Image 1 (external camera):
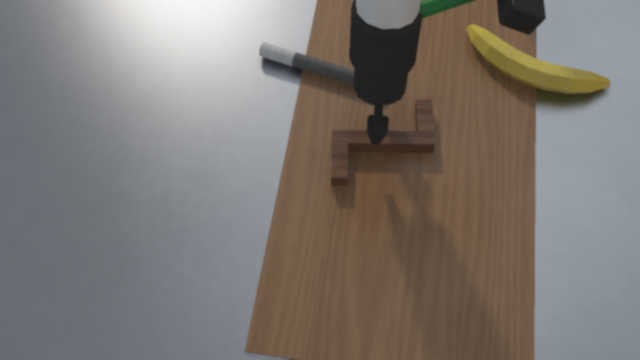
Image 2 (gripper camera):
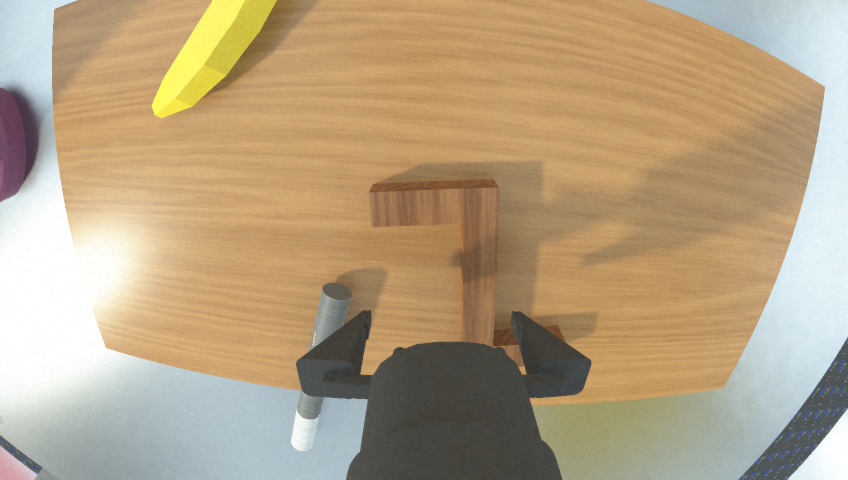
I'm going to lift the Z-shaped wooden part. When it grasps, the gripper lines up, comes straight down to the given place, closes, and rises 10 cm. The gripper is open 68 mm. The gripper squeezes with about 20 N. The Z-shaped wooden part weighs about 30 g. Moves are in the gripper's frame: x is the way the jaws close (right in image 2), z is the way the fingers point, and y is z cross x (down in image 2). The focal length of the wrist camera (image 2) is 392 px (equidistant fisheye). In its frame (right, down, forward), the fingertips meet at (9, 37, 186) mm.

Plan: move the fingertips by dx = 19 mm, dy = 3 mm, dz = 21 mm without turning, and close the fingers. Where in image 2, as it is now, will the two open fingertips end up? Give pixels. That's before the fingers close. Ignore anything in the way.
(412, 299) and (537, 299)

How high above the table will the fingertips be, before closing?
7 mm

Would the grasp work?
Yes.
